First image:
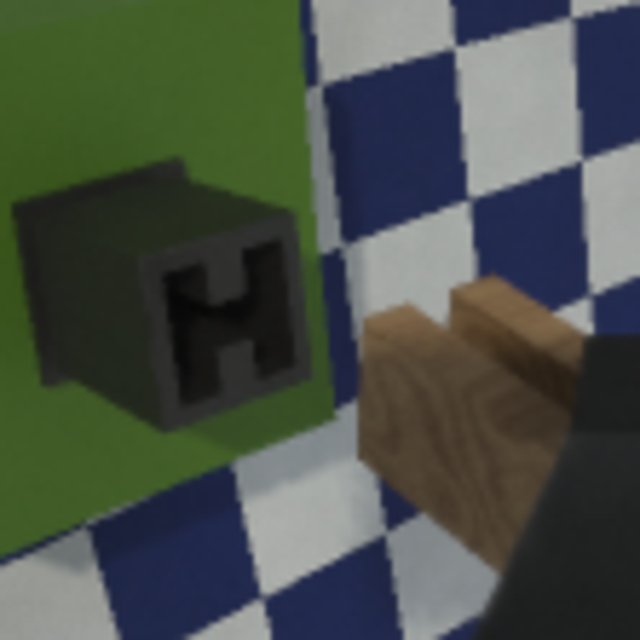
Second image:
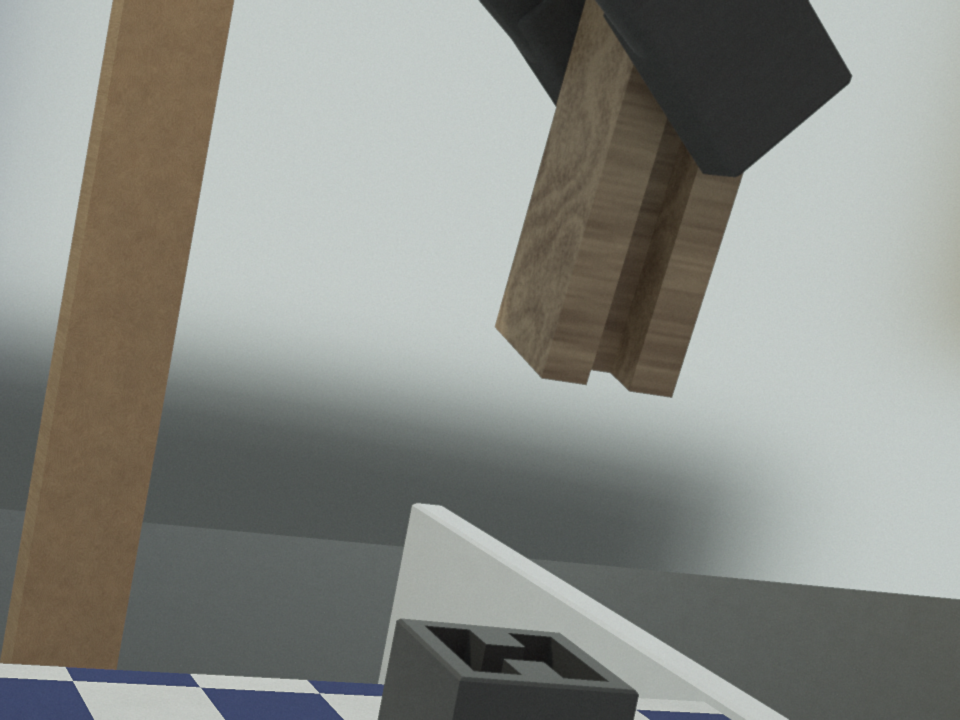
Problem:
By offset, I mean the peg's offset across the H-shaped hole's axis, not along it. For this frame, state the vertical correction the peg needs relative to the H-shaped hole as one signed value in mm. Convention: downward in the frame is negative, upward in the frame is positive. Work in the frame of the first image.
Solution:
-3.8 mm

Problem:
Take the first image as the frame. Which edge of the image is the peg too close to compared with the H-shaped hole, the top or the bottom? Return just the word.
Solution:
top

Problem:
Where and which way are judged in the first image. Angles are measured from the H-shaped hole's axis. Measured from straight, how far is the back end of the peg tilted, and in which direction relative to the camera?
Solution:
7°, away from the camera

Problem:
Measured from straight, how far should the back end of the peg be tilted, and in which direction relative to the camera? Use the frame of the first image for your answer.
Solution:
7°, toward the camera

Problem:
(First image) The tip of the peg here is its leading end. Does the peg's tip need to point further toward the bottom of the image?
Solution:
Yes
